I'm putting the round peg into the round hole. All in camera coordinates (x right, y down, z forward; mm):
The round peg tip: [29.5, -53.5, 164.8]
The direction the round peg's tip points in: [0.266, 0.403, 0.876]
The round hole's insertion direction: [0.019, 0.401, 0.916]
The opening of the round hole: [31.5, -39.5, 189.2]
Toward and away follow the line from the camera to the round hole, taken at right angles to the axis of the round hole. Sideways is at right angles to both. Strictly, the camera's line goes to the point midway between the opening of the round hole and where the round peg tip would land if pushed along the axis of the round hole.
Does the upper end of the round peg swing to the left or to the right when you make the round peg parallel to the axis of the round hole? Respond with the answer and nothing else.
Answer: Right

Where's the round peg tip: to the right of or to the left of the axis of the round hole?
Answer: Left

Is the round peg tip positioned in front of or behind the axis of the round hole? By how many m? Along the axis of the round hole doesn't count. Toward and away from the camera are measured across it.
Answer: 0.0027 m behind
